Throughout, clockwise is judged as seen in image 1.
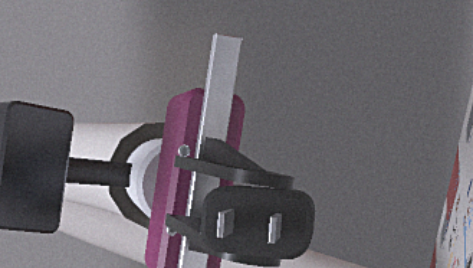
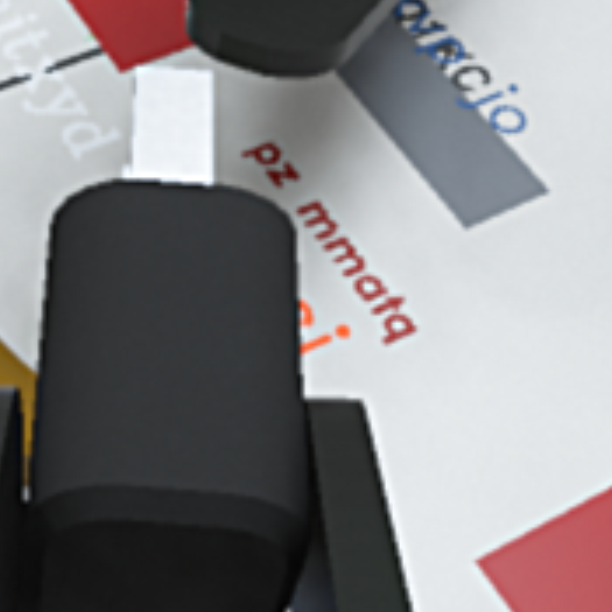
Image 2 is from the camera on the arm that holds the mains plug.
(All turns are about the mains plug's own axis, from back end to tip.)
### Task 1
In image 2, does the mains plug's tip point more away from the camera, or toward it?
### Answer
away

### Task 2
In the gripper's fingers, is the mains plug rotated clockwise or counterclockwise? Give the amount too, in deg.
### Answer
5° counterclockwise
